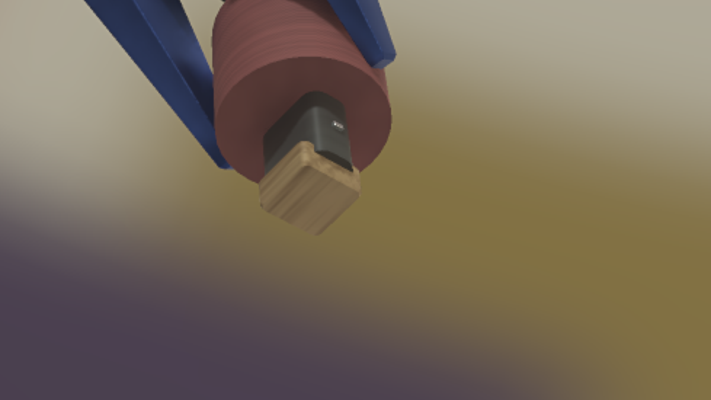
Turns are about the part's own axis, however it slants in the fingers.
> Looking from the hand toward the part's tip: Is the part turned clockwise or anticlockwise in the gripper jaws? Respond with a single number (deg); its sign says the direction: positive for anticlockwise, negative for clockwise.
-11

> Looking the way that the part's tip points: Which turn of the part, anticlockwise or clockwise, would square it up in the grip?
Anticlockwise

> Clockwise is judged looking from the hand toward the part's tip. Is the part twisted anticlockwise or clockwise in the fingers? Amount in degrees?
11 deg clockwise

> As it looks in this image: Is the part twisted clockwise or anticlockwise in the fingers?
Anticlockwise
